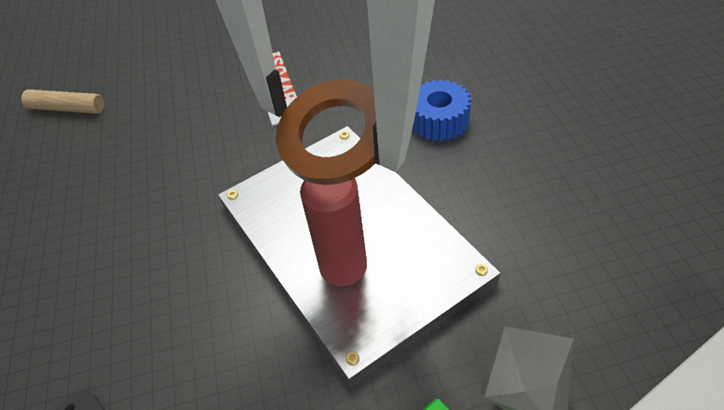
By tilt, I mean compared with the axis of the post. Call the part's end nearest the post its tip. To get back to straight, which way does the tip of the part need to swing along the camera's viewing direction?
Toward the camera

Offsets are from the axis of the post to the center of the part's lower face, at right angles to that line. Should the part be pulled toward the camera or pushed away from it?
pulled

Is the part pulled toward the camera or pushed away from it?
pushed

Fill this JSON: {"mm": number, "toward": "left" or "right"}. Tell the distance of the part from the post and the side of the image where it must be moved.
{"mm": 5.5, "toward": "left"}

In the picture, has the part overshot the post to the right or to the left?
It has overshot to the right.

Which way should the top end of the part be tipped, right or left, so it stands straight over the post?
It should be tipped right.

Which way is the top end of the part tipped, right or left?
It's tipped left.

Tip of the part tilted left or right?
Right
